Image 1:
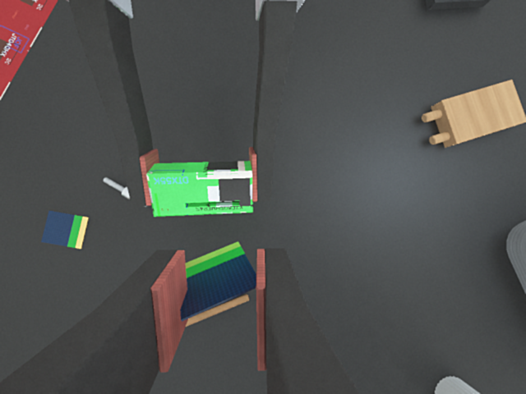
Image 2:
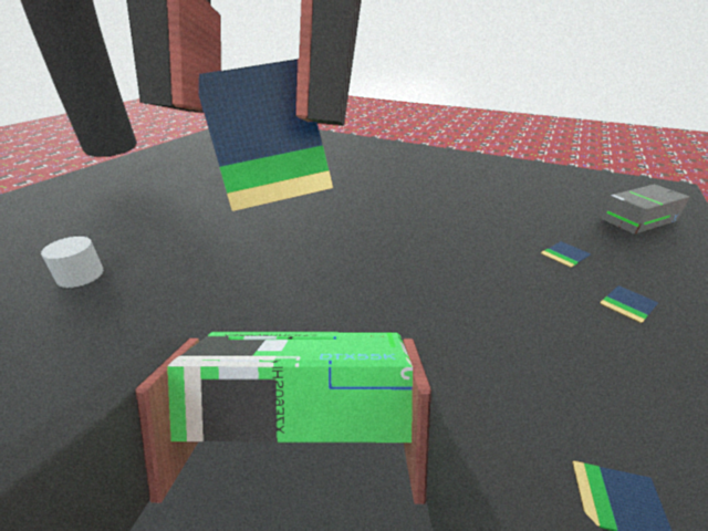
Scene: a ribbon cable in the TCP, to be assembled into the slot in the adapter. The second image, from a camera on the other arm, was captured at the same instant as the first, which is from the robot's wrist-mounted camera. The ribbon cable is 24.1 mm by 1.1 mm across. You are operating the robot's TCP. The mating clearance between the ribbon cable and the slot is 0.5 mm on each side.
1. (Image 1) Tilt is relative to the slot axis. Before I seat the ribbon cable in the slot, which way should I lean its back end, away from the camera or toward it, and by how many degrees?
Away from the camera, by 10.1 degrees.
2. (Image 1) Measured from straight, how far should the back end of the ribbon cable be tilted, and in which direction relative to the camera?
10.1°, away from the camera
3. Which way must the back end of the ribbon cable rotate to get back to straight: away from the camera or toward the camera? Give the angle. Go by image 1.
Away from the camera, 10.1°
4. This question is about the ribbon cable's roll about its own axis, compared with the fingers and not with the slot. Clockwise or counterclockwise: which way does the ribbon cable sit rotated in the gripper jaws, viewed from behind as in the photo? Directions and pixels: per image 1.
Counterclockwise
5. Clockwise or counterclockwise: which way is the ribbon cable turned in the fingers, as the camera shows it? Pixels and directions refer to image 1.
counterclockwise
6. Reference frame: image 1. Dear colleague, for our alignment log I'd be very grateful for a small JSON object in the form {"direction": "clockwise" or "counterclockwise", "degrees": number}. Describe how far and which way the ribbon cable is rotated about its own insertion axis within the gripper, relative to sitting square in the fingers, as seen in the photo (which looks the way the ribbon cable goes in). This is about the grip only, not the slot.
{"direction": "counterclockwise", "degrees": 15.4}
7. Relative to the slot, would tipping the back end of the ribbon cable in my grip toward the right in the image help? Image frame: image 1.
No
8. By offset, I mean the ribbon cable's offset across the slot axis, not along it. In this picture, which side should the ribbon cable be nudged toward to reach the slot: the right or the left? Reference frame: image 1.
It should be nudged toward the left.
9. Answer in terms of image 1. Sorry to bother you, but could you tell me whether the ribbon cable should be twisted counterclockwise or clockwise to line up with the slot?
Clockwise
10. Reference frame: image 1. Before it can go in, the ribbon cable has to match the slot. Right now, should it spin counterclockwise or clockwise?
clockwise
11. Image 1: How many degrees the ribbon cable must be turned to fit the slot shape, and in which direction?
14.5° clockwise
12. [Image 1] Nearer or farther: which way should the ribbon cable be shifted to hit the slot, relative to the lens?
Nearer
